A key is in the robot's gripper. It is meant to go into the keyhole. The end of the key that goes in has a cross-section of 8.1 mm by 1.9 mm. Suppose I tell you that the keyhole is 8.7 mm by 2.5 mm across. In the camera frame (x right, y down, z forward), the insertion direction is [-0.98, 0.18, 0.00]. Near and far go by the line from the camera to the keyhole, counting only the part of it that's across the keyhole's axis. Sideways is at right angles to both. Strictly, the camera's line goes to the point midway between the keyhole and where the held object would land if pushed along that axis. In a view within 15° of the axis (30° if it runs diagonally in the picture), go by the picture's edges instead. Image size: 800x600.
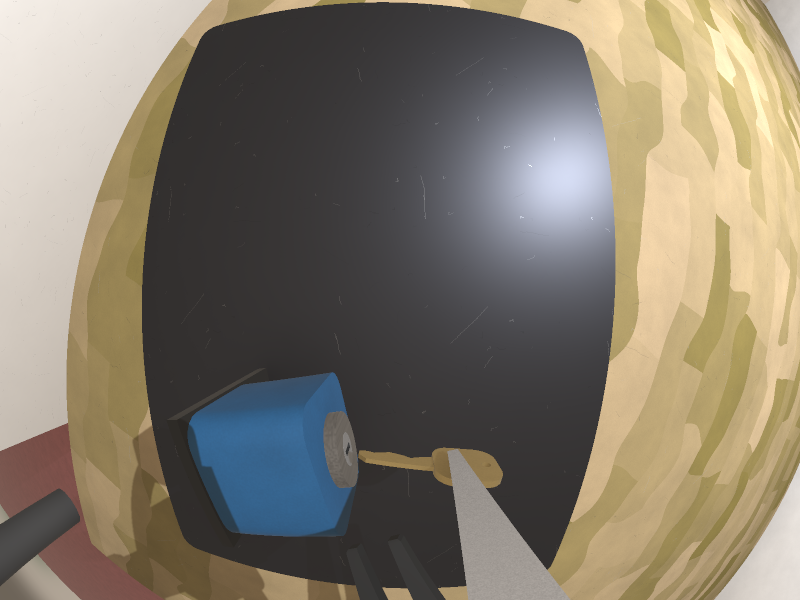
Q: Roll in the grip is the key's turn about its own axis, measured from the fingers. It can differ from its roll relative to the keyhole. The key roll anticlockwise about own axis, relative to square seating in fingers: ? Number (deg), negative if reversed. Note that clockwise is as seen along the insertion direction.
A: 0
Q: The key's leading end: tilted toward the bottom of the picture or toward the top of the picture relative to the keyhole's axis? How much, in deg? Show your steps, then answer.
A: Leading end at [358, 454]
50 mm back along its center line: [487, 467]
If it were straight, that would be at [490, 429]
The difference has a component of 37.5 px toward the bottom of the picture
At about 2.5 px/mm, that's 37.5 / 2.5 = 15.0 mm
Its back end leans asin(15.0 / 50) = 17° that way, so its leading end points toward the top of the picture
=> Up, 17°
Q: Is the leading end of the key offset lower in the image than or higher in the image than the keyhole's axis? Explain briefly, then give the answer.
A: Leading end at [358, 454], keyhole at [347, 449]
Gap along the axis ≈ 5.5 mm
Pushed straight in, it lands at [344, 455]
Its miss has a component of 6.3 px toward the bottom of the picture
Scale that way ≈ 2.49 px/mm
Offset = 6.3 / 2.49 = 2.5 mm
=> Lower
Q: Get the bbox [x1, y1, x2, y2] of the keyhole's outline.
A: [345, 441, 350, 456]
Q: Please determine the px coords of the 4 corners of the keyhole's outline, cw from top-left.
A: [348, 441], [350, 446], [346, 456], [345, 451]
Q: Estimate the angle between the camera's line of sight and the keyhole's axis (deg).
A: 76°
